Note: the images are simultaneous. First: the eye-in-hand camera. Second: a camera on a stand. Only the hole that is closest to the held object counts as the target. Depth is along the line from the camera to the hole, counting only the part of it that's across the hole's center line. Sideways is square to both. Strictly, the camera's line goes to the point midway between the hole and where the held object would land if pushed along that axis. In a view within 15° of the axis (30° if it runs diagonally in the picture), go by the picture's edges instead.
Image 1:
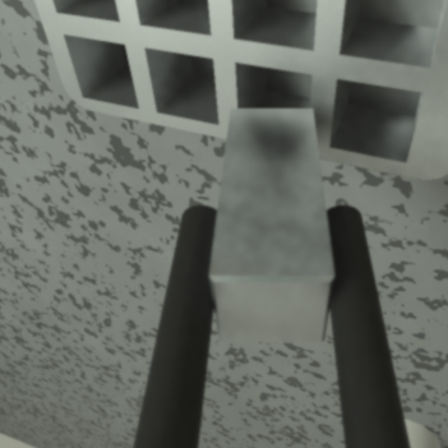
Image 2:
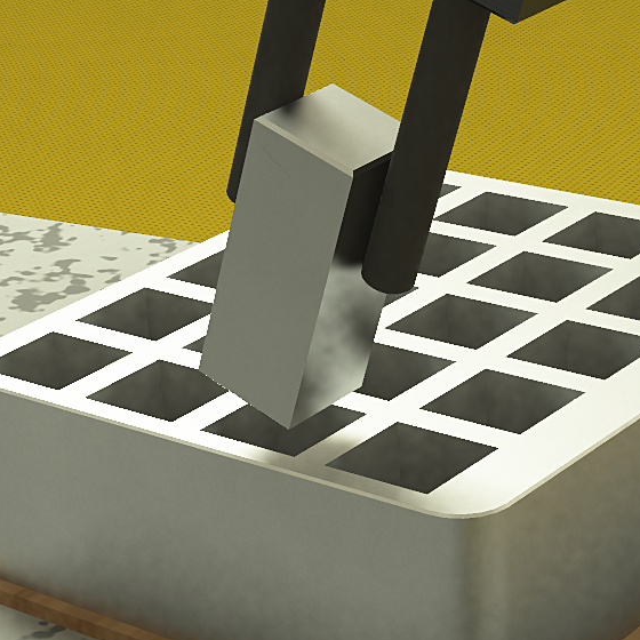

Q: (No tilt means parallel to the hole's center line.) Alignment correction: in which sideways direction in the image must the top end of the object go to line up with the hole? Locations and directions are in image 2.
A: Left
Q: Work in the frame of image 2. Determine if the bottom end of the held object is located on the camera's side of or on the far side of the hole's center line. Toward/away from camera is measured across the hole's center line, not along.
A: camera's side
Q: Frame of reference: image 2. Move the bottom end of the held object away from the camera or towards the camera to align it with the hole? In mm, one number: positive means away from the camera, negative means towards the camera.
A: +6
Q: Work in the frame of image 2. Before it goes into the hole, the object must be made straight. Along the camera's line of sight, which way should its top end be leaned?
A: Away from the camera
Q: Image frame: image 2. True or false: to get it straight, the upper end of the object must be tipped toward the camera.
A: False
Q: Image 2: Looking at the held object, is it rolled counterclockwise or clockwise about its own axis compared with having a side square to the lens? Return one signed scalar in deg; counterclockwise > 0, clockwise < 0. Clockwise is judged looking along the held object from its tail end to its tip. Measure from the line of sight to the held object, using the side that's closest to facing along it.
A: -31
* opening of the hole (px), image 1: (272,104)
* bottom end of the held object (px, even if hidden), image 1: (271,140)
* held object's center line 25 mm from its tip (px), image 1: (271,201)
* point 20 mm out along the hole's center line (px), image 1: (247,140)
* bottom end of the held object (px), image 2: (279,381)
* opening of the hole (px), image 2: (283,421)
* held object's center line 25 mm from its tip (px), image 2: (306,271)
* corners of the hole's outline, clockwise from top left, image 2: (199,430), (273,389), (367,413), (294,457)
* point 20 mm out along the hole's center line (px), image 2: (277,324)
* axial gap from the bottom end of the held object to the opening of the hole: 11 mm
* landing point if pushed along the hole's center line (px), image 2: (282,435)
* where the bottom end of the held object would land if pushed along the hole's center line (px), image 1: (283,120)
